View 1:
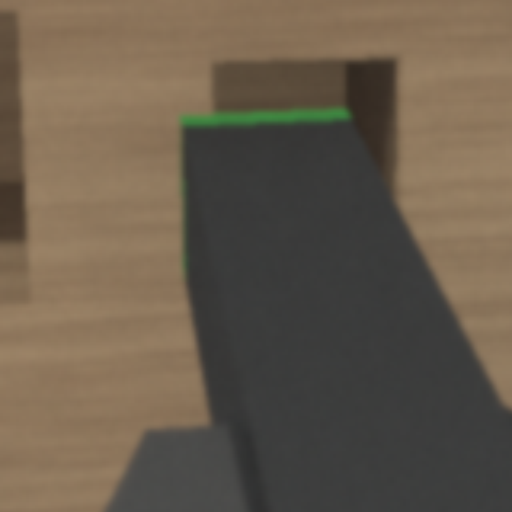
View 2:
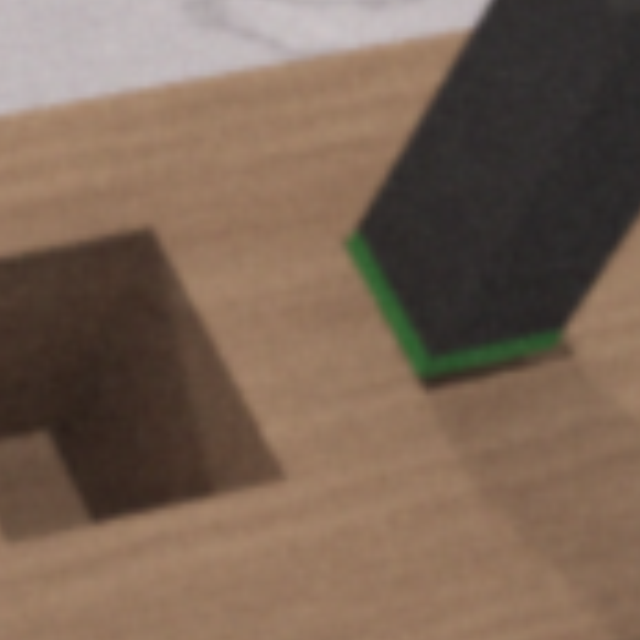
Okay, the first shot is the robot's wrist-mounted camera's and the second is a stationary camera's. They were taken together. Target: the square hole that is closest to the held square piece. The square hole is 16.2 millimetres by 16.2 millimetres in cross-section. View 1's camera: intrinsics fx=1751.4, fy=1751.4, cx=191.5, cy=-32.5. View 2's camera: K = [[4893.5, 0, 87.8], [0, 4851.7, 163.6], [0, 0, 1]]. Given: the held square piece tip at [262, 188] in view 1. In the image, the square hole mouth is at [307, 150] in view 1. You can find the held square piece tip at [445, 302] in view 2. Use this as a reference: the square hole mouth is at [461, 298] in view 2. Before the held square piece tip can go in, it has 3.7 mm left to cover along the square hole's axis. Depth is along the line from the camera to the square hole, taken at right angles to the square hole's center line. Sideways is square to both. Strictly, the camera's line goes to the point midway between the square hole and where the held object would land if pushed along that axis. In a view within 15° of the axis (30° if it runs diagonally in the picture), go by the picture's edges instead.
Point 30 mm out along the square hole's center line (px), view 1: [357, 285]
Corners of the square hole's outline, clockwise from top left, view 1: [216, 66], [397, 60], [396, 231], [219, 238]
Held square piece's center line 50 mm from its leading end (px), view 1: [358, 474]
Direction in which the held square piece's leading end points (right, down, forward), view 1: [-0.08, -0.22, 0.97]
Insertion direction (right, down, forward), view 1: [-0.06, -0.23, 0.97]
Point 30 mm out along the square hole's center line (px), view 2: [587, 93]
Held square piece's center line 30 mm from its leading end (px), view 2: [576, 91]
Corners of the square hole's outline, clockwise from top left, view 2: [345, 243], [495, 211], [577, 354], [426, 388]
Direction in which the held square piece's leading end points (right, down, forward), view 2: [-0.31, 0.61, 0.73]
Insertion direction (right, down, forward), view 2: [-0.29, 0.60, 0.74]
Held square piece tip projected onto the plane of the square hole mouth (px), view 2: [431, 326]
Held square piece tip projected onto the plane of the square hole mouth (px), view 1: [259, 174]
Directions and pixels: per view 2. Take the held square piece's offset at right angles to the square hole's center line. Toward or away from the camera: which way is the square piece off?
Toward the camera
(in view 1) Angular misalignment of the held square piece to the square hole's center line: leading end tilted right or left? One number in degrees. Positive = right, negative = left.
-1.1
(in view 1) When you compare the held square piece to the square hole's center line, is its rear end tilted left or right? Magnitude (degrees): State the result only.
Right, 1.1°
